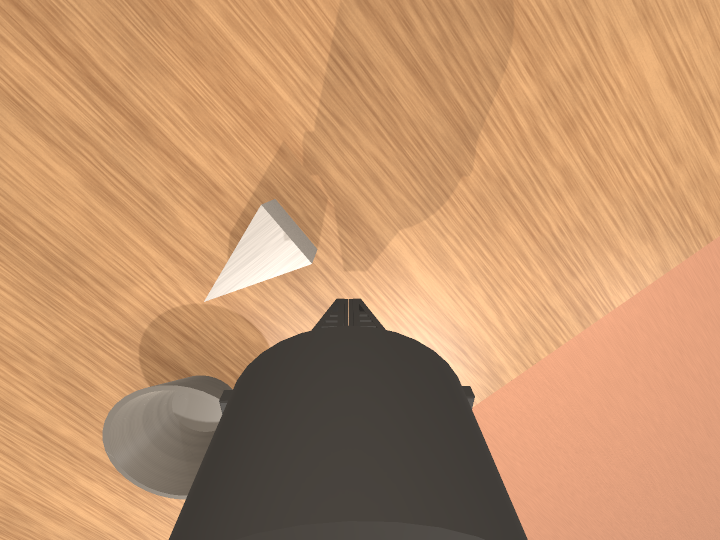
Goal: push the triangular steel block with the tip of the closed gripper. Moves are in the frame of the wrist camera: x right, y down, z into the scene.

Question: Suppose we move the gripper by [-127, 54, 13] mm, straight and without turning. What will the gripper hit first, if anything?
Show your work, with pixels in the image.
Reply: Path of the gripper's tip: [348, 303] to [146, 387]
Height above the table: 18 mm to 18 mm
After 89 mm, a finger hits the bowl at [180, 386].
Answer: The bowl

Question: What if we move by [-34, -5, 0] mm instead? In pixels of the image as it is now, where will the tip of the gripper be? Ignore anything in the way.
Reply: [291, 295]
